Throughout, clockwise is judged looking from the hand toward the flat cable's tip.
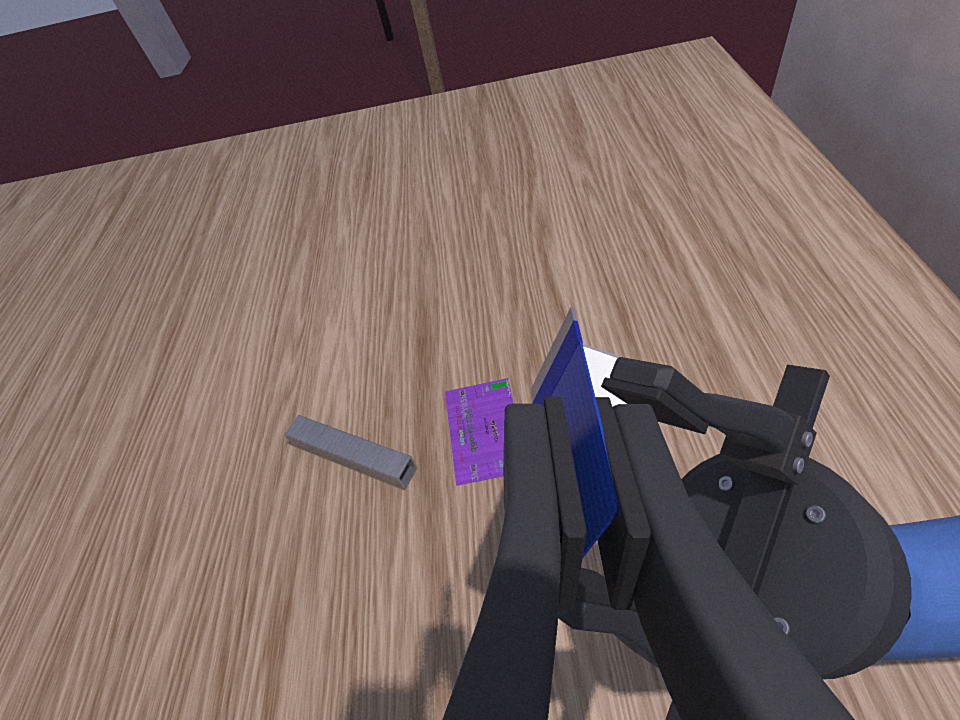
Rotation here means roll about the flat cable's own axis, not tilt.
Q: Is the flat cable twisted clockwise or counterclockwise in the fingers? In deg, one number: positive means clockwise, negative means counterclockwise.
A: 17
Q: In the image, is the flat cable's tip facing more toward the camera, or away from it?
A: Away
